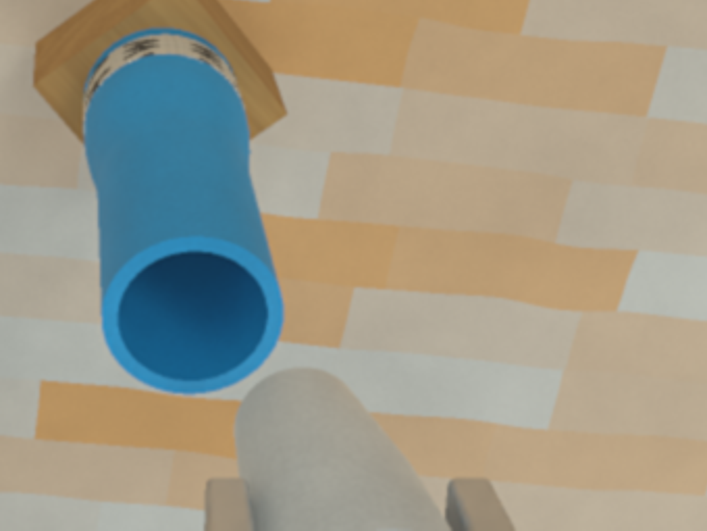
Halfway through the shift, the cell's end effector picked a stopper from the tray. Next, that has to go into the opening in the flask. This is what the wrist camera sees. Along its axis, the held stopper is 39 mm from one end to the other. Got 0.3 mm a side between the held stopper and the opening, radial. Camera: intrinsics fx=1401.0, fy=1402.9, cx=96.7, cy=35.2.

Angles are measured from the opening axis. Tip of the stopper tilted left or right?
Left
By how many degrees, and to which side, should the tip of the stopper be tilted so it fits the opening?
5° to the right
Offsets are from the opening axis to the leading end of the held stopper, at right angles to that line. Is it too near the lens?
No
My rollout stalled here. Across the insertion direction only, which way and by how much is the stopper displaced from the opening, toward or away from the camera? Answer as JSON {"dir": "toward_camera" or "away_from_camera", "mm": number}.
{"dir": "away_from_camera", "mm": 4.1}
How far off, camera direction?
4.1 mm too far from the camera.
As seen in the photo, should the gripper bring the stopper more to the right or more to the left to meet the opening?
It should bring it more to the left.
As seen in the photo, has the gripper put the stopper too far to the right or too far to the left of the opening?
It has put it too far to the right.
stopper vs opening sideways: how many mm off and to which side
11.1 mm, right
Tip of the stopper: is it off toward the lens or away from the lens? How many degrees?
Away from the lens, 5°
